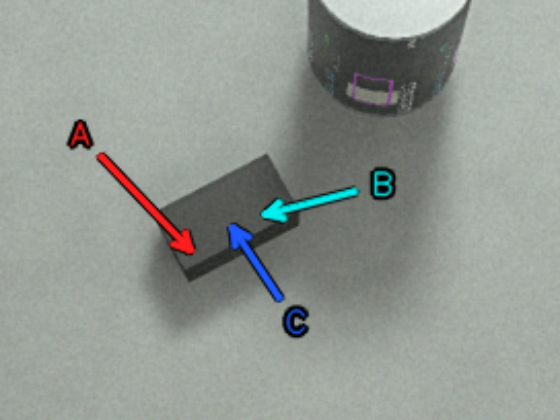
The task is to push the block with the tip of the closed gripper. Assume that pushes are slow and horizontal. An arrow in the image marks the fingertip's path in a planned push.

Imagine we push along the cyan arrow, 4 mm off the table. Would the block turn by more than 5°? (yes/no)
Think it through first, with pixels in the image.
The push goes from (354, 191) to (265, 214).
In the image, it goes mostly left.
The center of mass is at (227, 218). Projected to the push's height, it's at (228, 223).
The push's line passes through the center of mass.
Pushing left, through the center of mass, slides it with almost no turn.
Answer: no
